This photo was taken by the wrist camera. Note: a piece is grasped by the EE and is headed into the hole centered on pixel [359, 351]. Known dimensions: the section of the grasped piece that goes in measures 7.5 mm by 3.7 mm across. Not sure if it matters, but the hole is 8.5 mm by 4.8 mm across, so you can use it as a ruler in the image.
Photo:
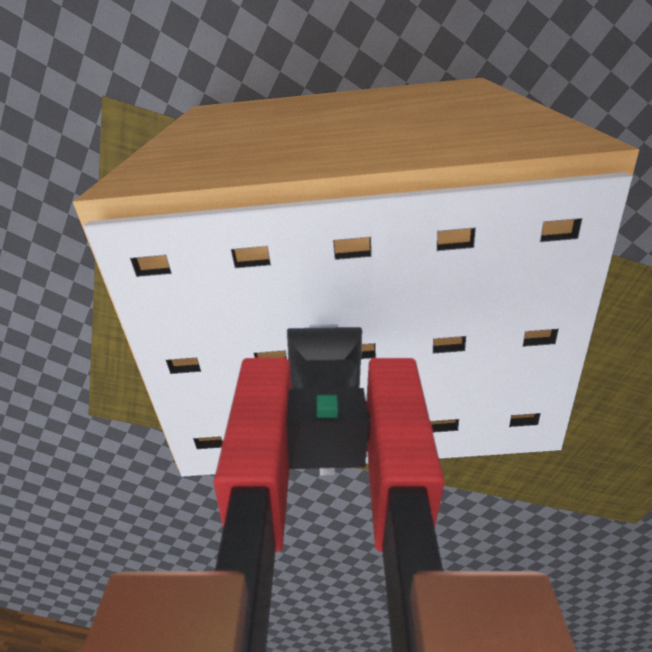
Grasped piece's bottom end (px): (323, 330)
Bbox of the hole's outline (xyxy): [343, 343, 375, 360]
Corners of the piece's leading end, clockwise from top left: (309, 324), (338, 323), (338, 336), (309, 336)
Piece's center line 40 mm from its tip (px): (327, 445)
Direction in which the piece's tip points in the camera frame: [-0.03, -0.54, 0.84]
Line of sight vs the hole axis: 37°
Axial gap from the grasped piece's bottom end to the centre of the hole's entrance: 2.1 mm
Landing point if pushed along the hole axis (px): (323, 325)
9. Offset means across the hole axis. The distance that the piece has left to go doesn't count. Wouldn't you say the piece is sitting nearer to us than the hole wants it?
Yes
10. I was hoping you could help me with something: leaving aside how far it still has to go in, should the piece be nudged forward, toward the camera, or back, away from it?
back
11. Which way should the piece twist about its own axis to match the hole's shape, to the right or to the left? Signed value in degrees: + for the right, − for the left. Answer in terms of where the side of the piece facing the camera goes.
-5
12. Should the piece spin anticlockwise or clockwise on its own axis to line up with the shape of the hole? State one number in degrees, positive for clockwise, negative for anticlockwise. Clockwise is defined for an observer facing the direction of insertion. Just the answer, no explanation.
-5
